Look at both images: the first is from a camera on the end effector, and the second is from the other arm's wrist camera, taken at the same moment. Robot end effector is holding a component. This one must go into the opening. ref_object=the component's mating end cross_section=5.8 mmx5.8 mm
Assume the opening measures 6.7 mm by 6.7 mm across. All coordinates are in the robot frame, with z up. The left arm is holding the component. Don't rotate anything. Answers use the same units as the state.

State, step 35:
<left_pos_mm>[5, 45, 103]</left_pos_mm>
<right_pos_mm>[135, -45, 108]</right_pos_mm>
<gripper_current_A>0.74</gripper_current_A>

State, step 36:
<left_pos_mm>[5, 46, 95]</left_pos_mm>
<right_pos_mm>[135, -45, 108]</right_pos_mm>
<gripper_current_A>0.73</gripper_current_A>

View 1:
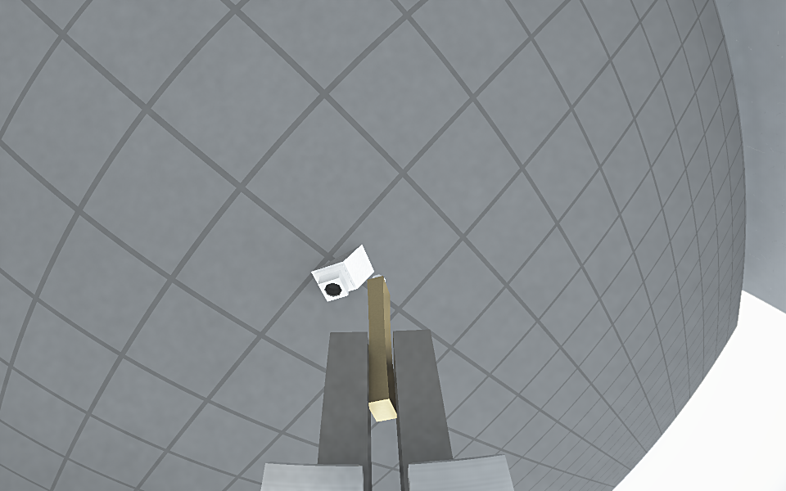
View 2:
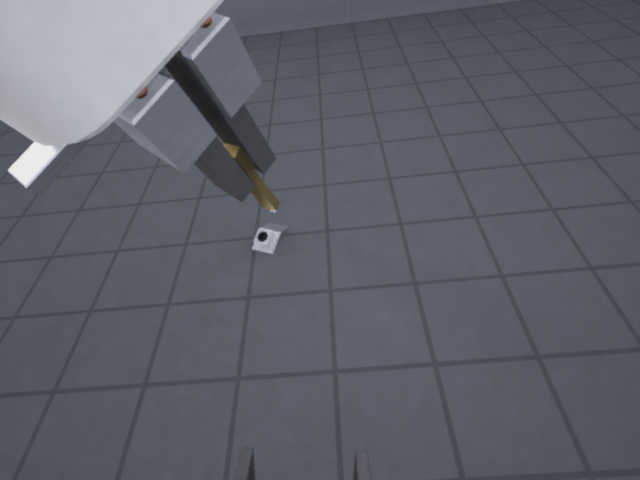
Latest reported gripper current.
0.73 A
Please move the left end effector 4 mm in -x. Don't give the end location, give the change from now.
[-4, 0, 0]
